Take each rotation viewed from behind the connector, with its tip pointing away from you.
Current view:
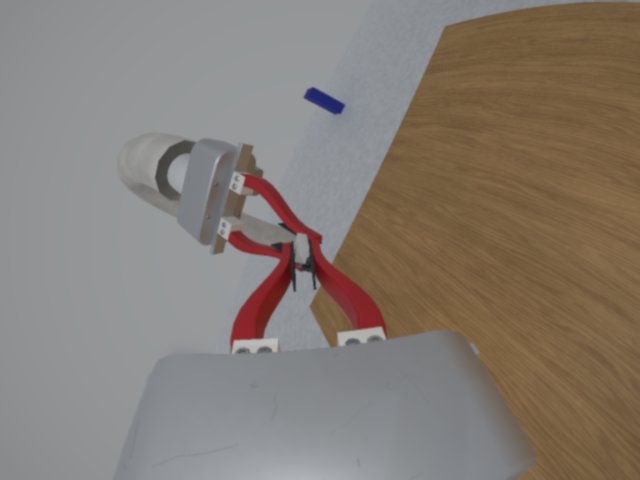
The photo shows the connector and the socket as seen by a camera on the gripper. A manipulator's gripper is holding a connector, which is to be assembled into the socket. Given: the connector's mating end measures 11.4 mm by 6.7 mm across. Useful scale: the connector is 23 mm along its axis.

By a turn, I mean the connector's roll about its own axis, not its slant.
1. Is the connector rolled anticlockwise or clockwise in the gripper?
clockwise
